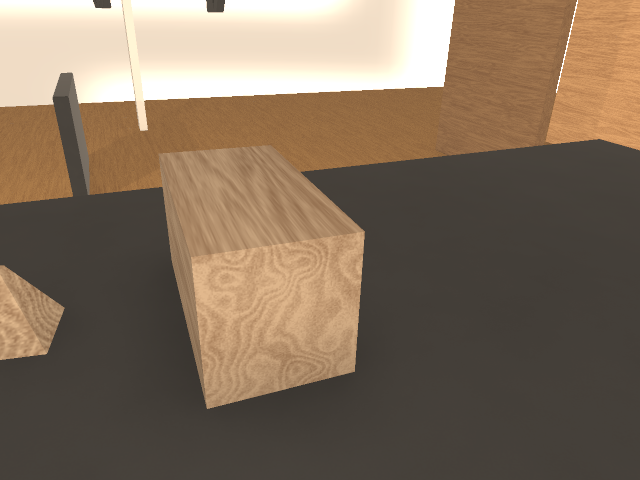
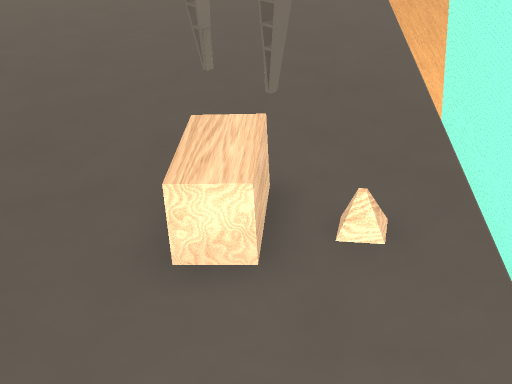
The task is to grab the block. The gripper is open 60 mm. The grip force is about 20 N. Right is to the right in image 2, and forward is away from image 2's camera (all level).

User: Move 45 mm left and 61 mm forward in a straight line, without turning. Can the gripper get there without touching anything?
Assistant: Yes
